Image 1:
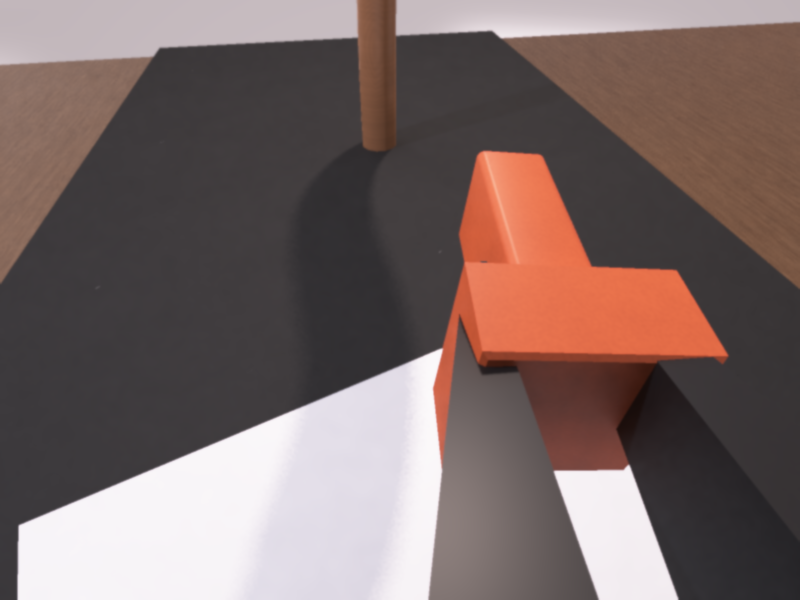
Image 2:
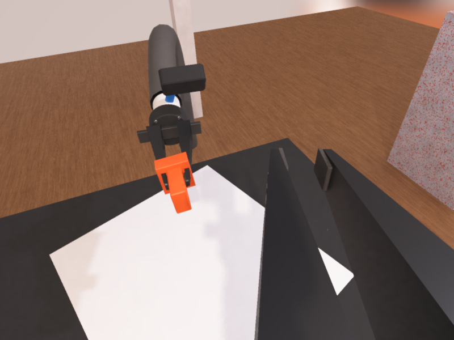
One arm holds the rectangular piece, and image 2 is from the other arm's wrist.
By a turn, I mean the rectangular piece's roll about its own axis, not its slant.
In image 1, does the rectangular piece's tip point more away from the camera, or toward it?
away

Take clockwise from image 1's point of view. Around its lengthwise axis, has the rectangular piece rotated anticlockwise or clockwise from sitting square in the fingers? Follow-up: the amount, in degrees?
clockwise, 6 deg
